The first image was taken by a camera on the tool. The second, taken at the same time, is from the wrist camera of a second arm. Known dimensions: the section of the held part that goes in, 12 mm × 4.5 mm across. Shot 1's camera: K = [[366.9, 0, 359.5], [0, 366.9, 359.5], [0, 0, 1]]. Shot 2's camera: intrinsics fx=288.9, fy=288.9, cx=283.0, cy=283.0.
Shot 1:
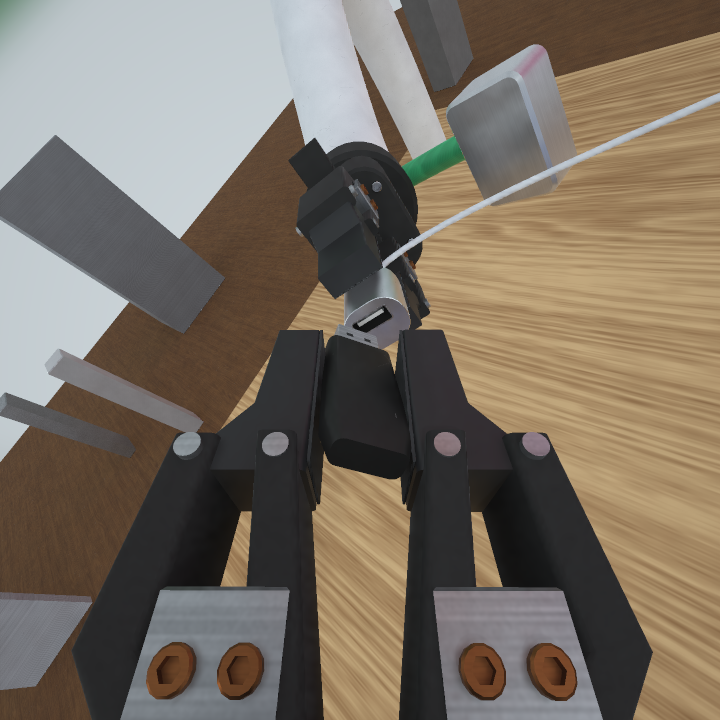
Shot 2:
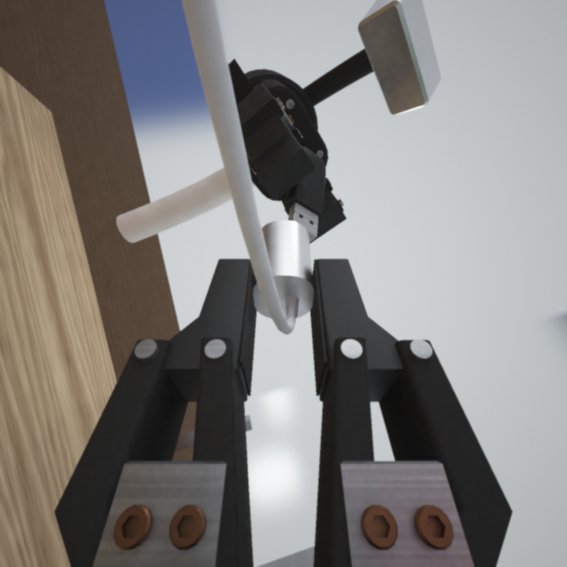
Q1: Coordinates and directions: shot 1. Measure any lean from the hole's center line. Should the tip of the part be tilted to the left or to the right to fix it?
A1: The tip should be tilted to the right.
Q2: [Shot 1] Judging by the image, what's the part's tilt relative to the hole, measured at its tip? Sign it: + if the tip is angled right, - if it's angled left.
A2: -2°
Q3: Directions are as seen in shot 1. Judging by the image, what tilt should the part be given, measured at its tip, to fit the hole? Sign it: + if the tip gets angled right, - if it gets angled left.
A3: 2°
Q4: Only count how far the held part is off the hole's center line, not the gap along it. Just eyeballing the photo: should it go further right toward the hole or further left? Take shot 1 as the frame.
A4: It should go further right.
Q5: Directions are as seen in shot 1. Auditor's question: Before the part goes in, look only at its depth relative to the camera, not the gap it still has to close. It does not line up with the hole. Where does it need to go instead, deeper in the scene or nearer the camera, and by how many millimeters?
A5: Deeper in the scene, 2 mm
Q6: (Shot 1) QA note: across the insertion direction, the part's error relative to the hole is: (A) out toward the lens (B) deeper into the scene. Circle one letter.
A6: A
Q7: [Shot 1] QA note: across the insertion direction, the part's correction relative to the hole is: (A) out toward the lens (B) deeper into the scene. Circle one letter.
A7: B
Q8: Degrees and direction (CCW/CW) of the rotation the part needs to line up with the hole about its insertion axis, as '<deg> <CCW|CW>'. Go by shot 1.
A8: 57 CCW
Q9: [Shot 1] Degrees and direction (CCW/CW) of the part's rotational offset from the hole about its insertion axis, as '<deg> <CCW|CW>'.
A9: 57 CW
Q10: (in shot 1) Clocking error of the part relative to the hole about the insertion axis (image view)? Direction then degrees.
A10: CW 57 deg
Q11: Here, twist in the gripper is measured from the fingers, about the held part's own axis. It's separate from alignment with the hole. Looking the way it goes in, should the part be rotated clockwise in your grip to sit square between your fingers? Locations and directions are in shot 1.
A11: No
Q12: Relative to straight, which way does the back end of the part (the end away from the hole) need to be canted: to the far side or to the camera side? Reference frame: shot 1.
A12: Far side
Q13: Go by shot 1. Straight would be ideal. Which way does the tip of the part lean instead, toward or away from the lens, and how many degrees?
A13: Away from the lens, 9°
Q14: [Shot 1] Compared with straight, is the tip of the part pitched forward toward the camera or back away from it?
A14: The tip is pitched back away from the camera.
